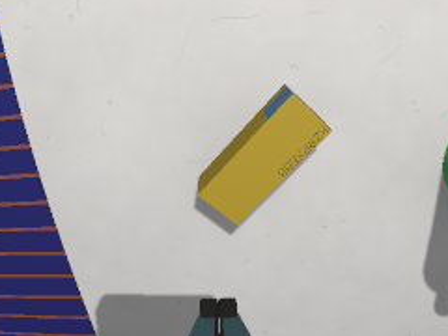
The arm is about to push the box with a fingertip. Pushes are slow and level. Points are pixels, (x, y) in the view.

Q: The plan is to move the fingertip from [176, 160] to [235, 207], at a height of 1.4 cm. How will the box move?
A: It slides, and turns counterclockwise by about 35° (seen from above).

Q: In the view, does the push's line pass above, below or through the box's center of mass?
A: Below it

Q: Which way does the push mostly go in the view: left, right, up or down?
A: right
